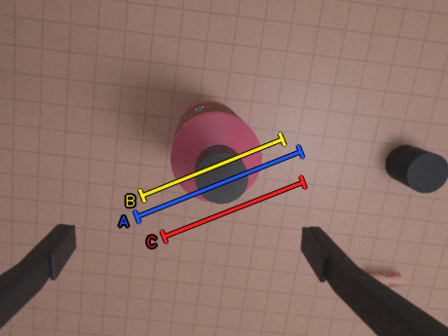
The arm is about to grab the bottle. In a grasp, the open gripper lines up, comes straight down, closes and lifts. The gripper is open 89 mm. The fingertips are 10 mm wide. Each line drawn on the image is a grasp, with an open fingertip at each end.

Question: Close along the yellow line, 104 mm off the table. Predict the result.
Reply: It's held firmly, and lifts cleanly.
